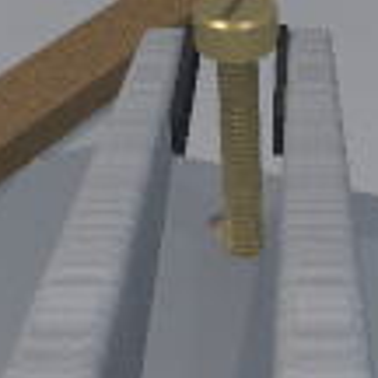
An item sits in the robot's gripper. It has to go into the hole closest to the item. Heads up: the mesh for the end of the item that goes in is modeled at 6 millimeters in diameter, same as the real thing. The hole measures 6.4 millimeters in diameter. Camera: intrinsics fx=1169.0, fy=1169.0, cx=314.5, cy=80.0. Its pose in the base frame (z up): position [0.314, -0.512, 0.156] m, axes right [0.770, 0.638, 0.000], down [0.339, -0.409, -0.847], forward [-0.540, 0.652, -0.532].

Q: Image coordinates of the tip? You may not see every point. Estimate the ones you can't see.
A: (244, 248)

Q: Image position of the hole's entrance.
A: (227, 223)

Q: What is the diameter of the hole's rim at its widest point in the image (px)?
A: 41 px

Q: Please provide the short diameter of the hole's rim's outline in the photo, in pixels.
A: 26 px

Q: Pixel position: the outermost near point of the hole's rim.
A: (228, 236)

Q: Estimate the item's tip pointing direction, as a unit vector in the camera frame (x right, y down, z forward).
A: [0.00, 0.85, 0.53]

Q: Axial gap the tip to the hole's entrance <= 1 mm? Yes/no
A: yes

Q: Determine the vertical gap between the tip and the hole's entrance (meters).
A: 0.0001 m

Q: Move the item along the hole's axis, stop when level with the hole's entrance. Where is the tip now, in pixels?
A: (245, 248)

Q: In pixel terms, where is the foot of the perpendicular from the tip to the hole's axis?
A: (227, 222)

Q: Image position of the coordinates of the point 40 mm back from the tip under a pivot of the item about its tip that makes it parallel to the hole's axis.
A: (235, 19)

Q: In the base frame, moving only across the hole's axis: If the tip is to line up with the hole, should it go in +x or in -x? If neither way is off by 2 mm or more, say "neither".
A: -x

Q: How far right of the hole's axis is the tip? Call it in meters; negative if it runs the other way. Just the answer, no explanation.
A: 0.0025

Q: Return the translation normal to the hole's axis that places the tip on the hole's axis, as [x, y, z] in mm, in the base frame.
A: [-6.2, 2.8, 0.0]

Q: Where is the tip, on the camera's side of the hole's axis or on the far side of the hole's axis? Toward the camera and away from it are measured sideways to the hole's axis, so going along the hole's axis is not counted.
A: camera's side

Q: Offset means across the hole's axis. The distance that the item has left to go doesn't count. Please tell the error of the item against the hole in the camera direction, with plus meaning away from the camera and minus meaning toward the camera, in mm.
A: -6.3 mm

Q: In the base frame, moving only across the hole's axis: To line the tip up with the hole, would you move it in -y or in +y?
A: +y

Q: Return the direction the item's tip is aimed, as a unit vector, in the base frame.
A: [0.00, 0.00, -1.00]
